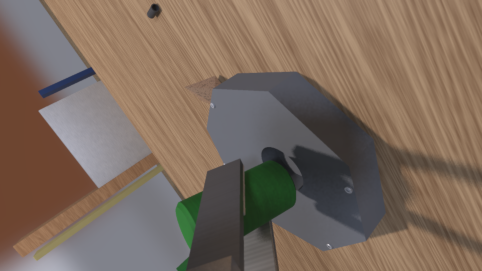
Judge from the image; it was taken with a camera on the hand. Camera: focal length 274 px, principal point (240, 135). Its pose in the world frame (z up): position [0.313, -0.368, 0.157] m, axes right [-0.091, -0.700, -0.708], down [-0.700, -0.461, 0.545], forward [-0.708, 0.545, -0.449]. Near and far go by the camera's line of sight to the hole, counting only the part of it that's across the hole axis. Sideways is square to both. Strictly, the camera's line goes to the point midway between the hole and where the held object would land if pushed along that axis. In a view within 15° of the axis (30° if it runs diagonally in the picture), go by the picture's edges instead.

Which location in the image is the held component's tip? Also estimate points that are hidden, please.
(280, 183)
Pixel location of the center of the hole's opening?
(281, 169)
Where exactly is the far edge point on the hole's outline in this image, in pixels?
(272, 177)
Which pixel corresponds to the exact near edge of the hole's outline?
(290, 159)
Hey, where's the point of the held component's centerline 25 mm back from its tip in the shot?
(247, 200)
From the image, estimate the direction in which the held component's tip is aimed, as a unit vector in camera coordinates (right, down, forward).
[0.82, -0.32, 0.48]
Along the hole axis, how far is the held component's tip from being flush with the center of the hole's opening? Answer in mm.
11.8 mm
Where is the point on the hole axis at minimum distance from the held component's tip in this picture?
(269, 179)
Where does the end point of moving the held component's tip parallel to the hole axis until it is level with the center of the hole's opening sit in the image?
(292, 171)
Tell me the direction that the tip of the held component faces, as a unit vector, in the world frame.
[-0.19, -0.17, -0.97]
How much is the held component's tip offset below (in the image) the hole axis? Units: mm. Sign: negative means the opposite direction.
6.0
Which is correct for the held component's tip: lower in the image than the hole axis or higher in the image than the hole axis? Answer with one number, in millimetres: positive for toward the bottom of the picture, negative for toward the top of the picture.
6.0
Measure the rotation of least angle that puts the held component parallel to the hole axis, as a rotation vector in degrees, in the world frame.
[10, -11, 0]
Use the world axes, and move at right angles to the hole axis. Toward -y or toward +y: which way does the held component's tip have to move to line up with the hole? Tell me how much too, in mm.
8.9 mm +y
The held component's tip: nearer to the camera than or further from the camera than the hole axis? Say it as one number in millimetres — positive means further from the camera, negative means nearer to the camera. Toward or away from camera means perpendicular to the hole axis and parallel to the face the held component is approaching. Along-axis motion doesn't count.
-8.2
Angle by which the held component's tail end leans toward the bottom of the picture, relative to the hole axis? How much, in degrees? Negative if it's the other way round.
-13
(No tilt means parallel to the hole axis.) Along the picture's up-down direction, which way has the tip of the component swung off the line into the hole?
Downward
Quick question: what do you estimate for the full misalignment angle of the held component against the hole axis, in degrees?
15
